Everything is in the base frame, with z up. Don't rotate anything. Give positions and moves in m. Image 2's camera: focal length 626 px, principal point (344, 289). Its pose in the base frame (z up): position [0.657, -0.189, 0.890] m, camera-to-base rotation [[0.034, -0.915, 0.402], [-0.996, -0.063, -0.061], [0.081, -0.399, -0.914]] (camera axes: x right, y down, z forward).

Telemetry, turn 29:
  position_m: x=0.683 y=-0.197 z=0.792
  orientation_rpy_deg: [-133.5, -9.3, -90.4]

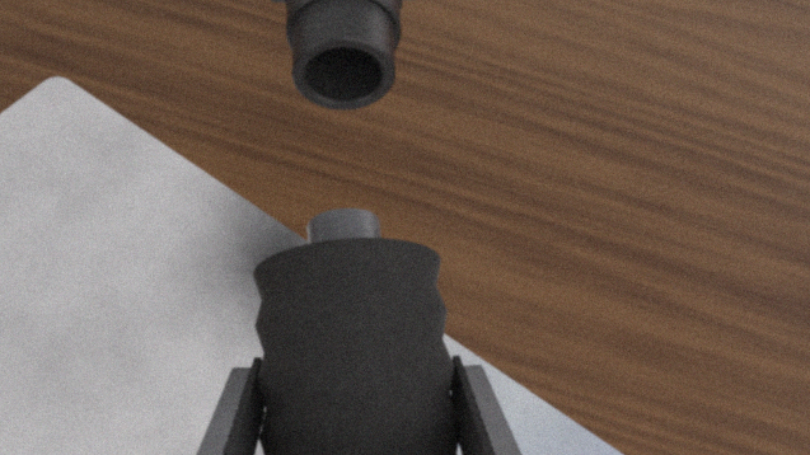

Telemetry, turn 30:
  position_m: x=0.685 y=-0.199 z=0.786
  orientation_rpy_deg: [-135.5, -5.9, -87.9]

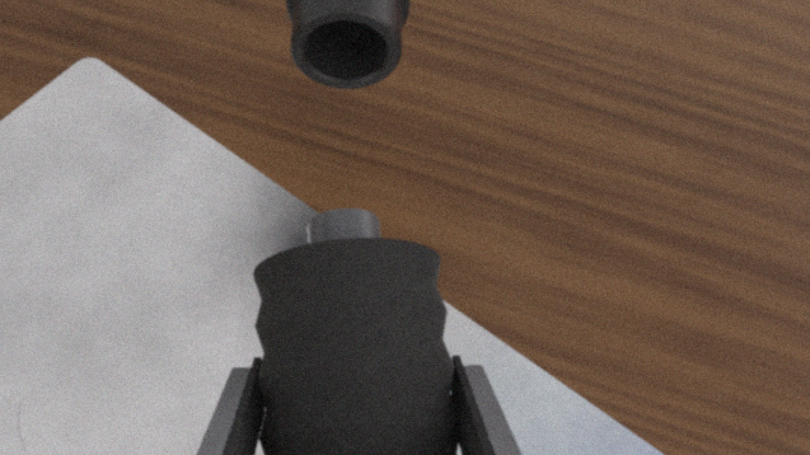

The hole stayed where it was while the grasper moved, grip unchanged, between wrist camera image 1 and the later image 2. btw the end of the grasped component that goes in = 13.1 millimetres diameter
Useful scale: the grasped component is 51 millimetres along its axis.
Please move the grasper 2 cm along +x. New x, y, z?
x=0.705 y=-0.199 z=0.786
